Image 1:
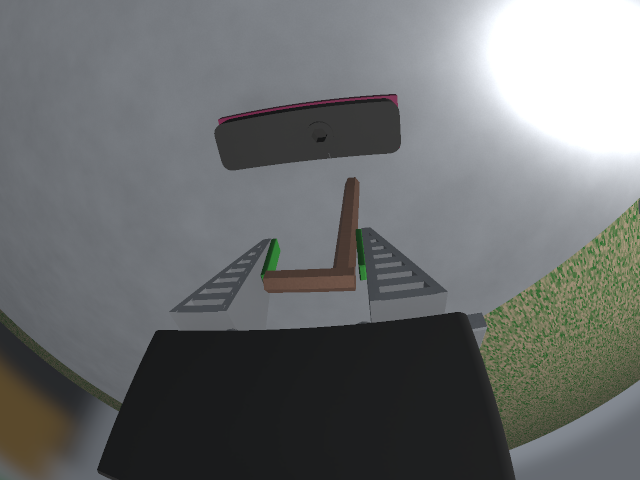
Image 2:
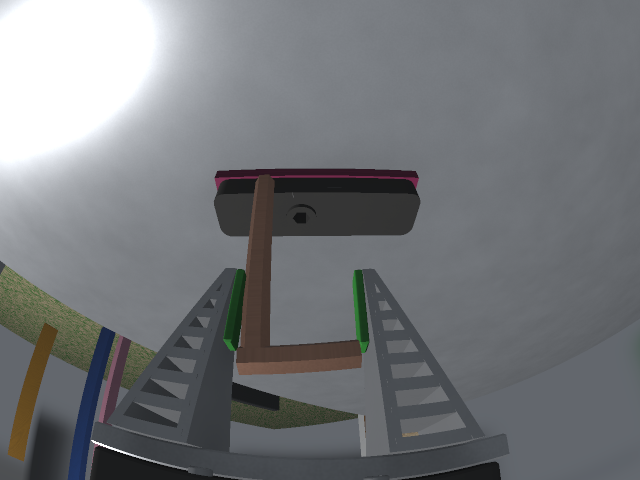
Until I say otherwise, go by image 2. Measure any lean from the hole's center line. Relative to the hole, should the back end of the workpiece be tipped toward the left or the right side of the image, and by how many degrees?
Toward the left side, 3 degrees
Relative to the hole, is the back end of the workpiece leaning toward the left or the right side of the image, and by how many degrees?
Toward the right side, 3 degrees
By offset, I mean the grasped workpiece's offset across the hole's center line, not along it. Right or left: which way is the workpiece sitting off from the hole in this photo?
left
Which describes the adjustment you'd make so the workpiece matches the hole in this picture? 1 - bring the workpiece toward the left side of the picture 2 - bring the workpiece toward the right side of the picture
2
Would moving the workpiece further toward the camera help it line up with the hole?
No
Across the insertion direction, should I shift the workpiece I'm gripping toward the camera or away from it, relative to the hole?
I should shift it away from the camera.
